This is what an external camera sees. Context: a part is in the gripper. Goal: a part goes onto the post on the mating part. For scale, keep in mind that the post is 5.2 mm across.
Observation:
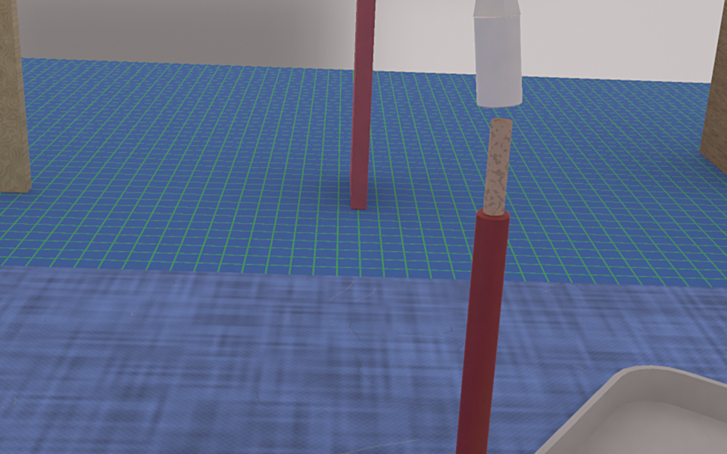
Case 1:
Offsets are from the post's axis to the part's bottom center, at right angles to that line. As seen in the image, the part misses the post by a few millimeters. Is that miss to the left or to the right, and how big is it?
To the left, 0.9 mm
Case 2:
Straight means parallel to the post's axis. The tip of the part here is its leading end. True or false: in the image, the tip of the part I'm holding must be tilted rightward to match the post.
False
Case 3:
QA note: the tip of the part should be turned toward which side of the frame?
Left
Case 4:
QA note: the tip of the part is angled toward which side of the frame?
Right
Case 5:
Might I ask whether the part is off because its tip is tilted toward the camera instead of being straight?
Yes
